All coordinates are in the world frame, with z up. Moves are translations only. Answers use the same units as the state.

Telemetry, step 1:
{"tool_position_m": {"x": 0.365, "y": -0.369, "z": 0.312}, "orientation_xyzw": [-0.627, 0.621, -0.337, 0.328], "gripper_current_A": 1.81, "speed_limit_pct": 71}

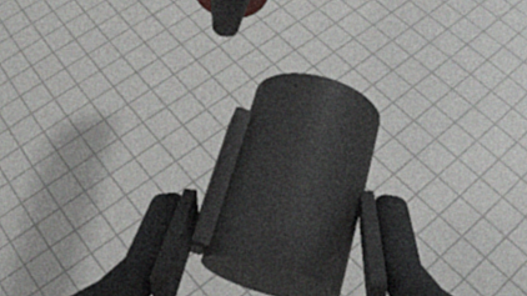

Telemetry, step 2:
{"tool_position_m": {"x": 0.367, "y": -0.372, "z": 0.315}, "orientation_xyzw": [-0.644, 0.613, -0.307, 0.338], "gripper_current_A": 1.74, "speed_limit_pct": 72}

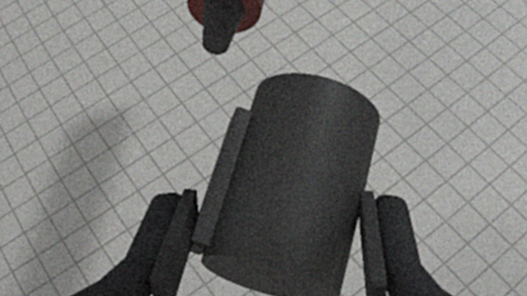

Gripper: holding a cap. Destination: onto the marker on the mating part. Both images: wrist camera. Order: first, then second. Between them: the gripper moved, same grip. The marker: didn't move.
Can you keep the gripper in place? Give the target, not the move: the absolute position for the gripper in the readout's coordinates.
{"x": 0.367, "y": -0.372, "z": 0.315}

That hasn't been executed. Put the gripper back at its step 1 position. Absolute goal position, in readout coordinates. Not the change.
{"x": 0.365, "y": -0.369, "z": 0.312}

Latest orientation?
[-0.644, 0.613, -0.307, 0.338]
